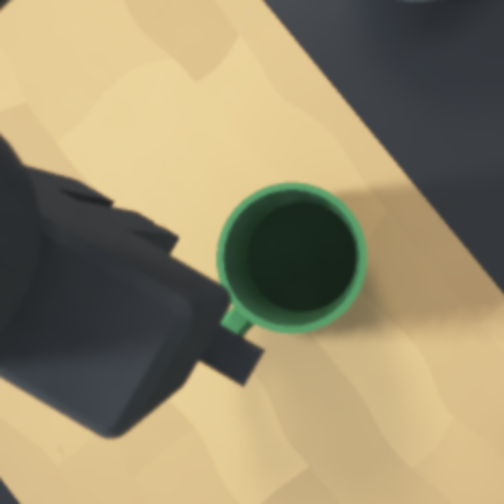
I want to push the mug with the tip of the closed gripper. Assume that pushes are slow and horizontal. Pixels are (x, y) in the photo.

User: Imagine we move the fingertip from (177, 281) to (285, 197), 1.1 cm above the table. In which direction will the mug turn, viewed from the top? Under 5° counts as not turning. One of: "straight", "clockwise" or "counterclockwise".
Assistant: clockwise
